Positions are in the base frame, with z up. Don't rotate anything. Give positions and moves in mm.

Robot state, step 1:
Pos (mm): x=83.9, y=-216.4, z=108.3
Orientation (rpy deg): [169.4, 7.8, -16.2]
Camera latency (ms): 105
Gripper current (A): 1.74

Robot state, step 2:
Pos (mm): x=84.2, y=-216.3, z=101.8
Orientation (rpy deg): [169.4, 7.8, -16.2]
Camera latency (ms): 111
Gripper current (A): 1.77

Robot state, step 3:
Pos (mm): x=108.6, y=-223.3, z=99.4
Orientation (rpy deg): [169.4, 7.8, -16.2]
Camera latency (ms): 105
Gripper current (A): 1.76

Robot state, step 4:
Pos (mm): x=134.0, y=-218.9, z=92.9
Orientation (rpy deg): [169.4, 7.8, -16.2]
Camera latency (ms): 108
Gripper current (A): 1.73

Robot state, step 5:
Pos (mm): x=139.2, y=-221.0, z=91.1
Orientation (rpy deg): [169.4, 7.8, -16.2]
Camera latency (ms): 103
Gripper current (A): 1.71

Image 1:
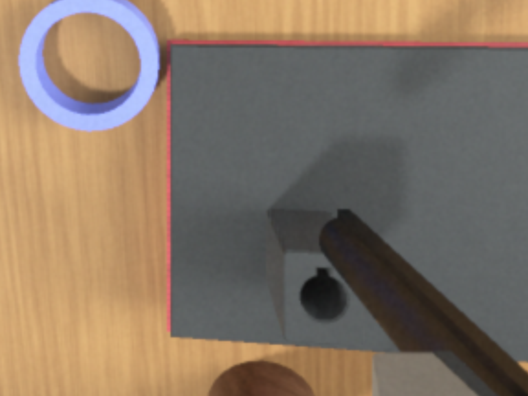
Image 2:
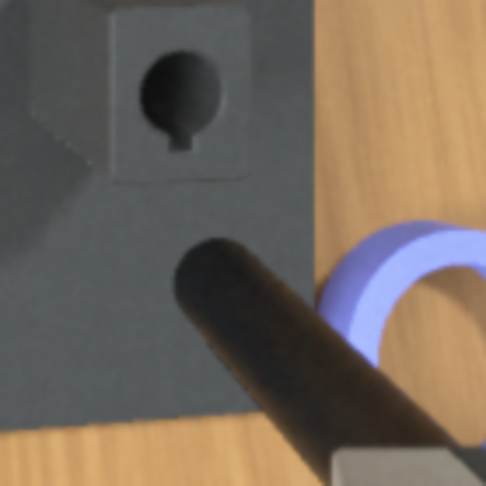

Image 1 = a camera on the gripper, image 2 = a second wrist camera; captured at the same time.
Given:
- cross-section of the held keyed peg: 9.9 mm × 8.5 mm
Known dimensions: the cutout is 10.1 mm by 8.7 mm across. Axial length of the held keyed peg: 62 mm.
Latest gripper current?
1.71 A
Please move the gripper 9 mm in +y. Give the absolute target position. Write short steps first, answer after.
Now at x=139.2, y=-221.0, z=91.1
Move by x=0.0, y=9.0, z=0.0
x: 139.2 + 0.0 = 139.2
y: -221.0 + 9.0 = -212.0
z: 91.1 + 0.0 = 91.1
Final answer: x=139.2, y=-212.0, z=91.1
